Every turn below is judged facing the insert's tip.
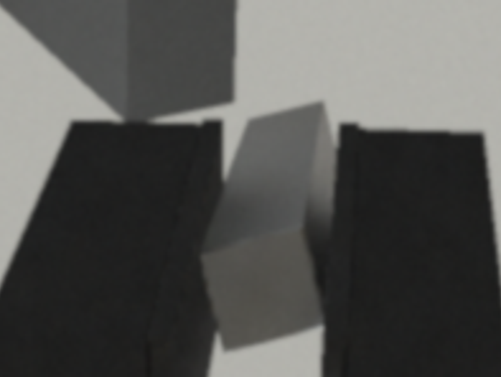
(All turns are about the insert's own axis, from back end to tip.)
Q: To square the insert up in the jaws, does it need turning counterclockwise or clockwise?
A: counterclockwise
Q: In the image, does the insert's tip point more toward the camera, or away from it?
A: away
